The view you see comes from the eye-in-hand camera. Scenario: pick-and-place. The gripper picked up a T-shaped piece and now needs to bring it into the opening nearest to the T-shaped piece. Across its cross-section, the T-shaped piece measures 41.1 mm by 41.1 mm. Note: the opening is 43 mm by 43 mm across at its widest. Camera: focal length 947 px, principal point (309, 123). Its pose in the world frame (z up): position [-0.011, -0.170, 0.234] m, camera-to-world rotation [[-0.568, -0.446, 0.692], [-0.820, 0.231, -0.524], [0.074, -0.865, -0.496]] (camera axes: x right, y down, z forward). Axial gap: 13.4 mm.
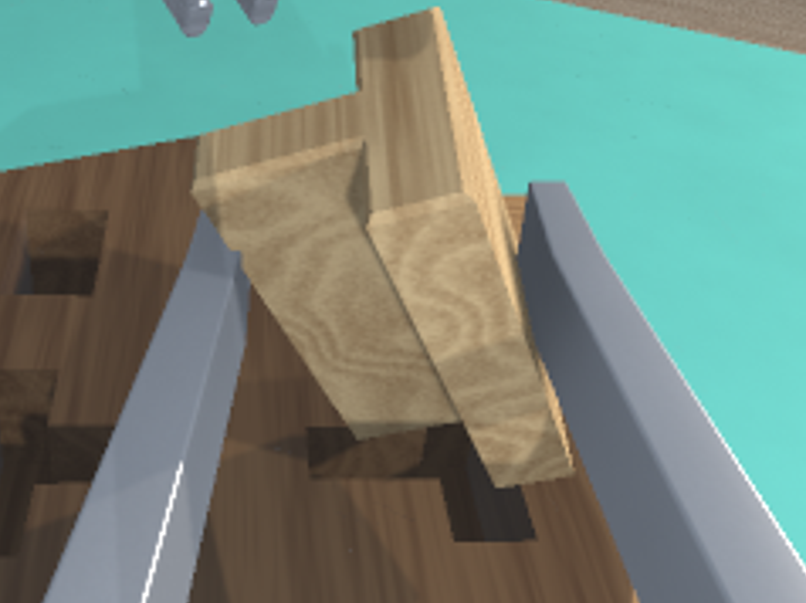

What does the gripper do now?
Swing the T-shaped piece's top 19° right and 20° to the far side, pivoting on its tip. Roll it 5° counterclockwise, as seen from its top. Move the T-shaped piece 6.6 mm left and 4.4 mm to the near side. Then push it straight in.

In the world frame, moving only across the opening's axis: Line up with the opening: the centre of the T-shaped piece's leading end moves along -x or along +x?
+x

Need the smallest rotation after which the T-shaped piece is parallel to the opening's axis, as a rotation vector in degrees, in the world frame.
[28, -2, 0]

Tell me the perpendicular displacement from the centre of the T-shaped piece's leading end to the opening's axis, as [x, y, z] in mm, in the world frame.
[2.1, 7.7, 0.0]

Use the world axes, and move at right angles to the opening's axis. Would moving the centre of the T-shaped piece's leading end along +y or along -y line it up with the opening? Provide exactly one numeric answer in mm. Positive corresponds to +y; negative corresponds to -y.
+7.7
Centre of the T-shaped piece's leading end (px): (453, 398)
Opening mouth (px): (409, 451)
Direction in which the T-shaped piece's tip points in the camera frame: [0.34, 0.67, 0.66]
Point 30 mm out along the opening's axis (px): (429, 344)
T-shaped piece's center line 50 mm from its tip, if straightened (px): (495, 196)
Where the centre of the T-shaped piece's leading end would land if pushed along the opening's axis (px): (443, 443)
